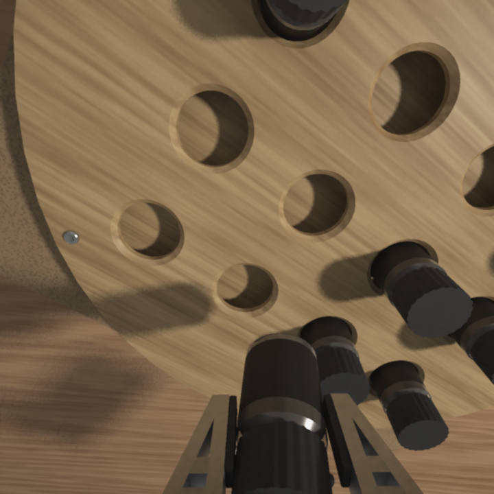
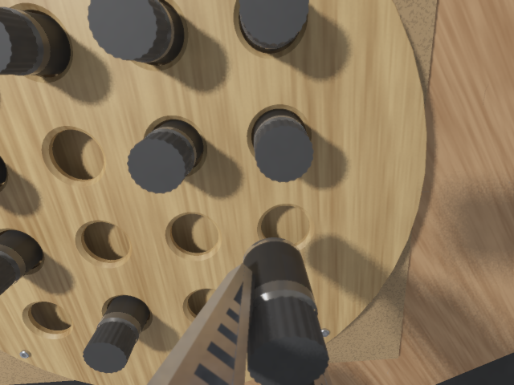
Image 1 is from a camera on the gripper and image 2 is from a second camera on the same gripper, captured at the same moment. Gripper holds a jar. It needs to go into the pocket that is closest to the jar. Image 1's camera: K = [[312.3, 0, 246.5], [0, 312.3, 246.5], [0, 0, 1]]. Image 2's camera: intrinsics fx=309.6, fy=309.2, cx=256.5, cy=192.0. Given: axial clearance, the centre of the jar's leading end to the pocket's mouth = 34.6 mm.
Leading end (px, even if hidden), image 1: (280, 355)
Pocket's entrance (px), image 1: (244, 291)
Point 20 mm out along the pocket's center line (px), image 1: (244, 325)
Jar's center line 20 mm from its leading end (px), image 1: (281, 416)
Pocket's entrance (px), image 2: (285, 229)
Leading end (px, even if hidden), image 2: (271, 258)
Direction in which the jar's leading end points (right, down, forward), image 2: [-0.06, -0.44, 0.89]
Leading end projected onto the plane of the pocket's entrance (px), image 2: (268, 214)
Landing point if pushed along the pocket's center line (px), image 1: (272, 289)

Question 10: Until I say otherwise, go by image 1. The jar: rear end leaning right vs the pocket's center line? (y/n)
No

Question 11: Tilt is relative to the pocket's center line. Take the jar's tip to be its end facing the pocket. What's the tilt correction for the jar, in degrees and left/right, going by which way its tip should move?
5° left

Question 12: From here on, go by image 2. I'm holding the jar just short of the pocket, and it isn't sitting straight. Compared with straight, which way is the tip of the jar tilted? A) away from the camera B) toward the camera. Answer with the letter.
B

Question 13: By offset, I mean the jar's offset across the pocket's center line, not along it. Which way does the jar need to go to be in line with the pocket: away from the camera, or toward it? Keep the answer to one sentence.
It needs to go away from the camera.

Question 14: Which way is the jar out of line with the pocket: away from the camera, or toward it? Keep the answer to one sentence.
It is out of line toward the camera.
